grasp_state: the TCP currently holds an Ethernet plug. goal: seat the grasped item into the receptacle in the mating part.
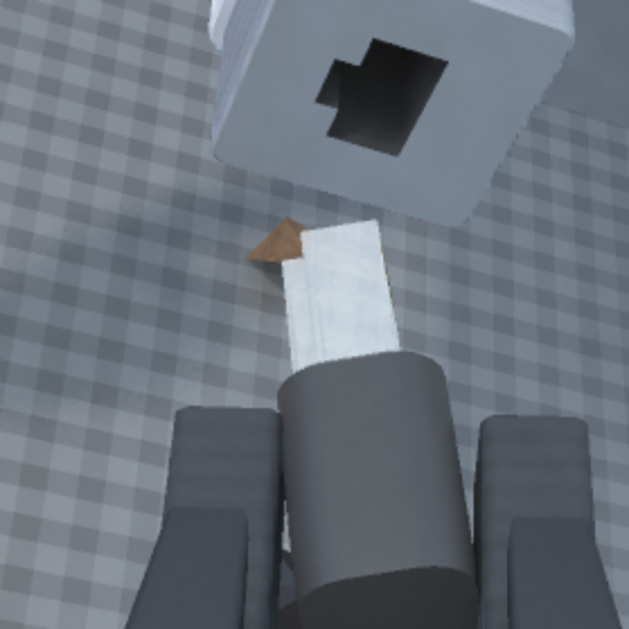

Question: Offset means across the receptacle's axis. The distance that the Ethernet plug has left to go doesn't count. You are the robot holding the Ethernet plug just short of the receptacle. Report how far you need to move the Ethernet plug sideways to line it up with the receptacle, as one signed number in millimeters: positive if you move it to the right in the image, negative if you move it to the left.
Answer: +2.7 mm

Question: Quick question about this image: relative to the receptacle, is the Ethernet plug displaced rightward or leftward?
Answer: It's displaced leftward.

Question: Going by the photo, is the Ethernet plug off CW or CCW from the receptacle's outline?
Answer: It's off 28° CCW.

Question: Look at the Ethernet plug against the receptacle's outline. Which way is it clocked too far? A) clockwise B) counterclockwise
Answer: B

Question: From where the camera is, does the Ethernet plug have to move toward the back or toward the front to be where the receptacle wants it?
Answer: front

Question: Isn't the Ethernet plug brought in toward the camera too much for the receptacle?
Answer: No

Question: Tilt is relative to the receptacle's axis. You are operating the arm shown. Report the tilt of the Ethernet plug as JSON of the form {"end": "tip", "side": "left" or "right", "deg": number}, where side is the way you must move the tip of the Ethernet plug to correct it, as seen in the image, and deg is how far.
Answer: {"end": "tip", "side": "right", "deg": 7}

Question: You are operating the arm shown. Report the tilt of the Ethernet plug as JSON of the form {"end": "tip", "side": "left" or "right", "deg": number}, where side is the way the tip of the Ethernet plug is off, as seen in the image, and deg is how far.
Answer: {"end": "tip", "side": "left", "deg": 7}

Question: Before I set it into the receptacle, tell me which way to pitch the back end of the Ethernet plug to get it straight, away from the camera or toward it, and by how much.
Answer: Toward the camera by 2°

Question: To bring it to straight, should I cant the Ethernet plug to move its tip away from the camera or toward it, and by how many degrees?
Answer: Tip away from the camera, 2°

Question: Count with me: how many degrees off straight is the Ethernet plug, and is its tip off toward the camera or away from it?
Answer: 2 degrees, toward the camera.
